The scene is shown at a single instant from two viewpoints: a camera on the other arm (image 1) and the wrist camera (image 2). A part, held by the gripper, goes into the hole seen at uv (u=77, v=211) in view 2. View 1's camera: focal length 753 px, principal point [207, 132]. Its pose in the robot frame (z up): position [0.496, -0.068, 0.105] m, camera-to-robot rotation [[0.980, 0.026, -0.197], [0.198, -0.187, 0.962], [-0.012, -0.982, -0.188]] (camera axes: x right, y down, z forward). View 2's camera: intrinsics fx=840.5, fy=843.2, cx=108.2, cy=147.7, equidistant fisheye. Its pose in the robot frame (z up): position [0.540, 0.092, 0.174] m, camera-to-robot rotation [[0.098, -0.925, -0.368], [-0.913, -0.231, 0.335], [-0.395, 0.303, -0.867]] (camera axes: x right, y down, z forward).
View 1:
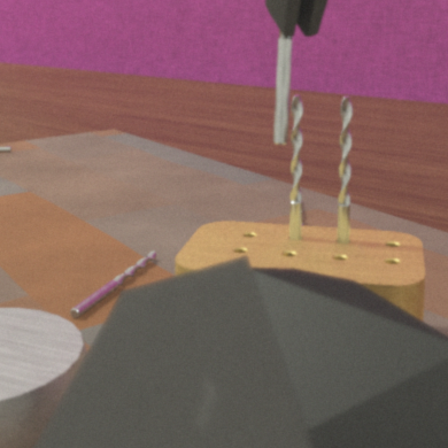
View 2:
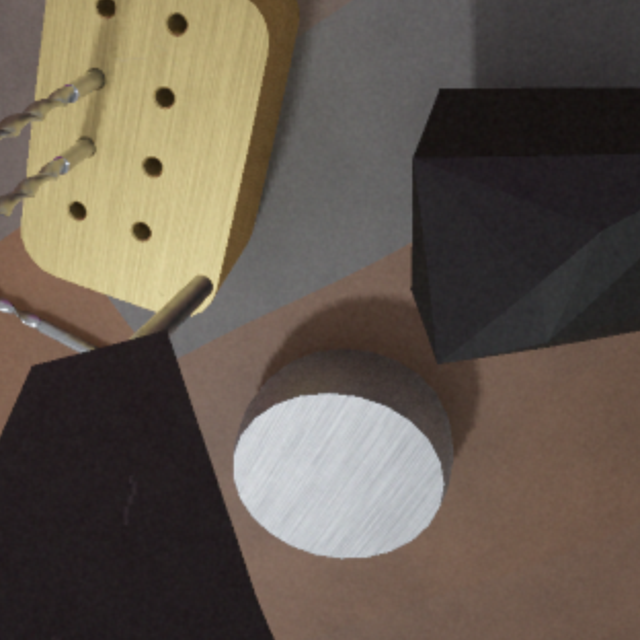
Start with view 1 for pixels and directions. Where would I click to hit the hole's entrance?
[249, 234]
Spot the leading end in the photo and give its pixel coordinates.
[280, 143]
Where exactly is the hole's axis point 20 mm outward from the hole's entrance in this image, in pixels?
[249, 172]
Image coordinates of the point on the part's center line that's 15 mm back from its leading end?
[283, 83]
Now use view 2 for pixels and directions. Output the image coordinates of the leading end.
[203, 284]
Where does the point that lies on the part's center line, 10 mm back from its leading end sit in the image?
[175, 312]
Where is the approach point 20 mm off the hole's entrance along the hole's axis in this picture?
[31, 250]
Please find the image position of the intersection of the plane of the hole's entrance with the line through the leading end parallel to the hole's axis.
[261, 197]
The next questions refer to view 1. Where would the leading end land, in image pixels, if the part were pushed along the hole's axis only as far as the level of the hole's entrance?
[279, 283]
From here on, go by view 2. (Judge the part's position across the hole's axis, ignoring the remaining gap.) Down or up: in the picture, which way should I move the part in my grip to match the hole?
down
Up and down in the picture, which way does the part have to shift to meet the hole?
Down
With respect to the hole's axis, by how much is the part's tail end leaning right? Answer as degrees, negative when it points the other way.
-5
